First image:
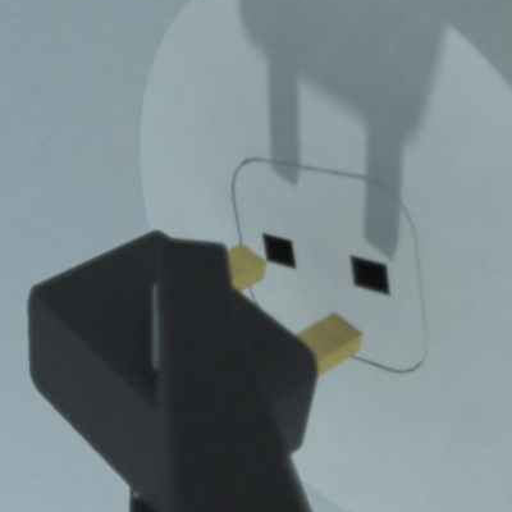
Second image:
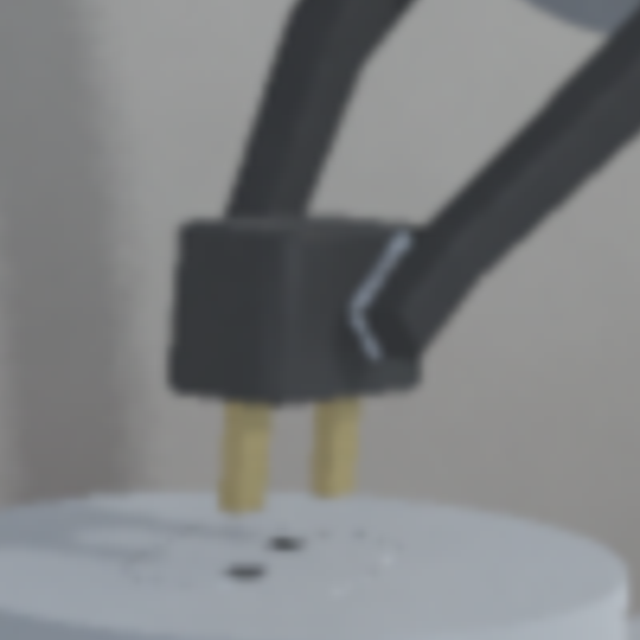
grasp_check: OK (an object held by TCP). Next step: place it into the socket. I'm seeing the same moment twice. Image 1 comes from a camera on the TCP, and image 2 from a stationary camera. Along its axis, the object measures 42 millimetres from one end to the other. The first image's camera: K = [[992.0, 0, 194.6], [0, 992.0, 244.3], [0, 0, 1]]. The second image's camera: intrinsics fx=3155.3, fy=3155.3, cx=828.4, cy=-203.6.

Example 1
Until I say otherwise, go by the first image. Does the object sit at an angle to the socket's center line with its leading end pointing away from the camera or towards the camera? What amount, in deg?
Away, 1°
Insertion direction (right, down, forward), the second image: [-0.06, 1.00, -0.04]
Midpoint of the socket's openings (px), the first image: (322, 262)
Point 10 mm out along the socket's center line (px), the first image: (280, 284)
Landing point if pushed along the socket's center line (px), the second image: (283, 556)
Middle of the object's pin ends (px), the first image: (299, 293)

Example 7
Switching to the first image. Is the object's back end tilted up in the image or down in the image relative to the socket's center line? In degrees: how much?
Down, 1°
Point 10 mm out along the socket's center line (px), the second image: (270, 490)
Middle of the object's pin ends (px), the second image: (287, 504)
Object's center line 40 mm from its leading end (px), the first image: (111, 400)

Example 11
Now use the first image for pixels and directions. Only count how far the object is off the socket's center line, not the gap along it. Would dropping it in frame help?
No

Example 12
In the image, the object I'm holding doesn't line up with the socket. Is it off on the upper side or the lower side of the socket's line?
lower

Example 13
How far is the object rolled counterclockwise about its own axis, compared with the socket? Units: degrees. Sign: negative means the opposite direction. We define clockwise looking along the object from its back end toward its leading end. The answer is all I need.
-23

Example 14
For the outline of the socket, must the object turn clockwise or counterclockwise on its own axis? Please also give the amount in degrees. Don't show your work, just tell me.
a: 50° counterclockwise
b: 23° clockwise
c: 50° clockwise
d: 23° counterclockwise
d
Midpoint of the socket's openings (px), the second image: (265, 557)
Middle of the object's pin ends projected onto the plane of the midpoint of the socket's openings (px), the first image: (332, 276)
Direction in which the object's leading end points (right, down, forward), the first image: [0.75, -0.36, 0.56]
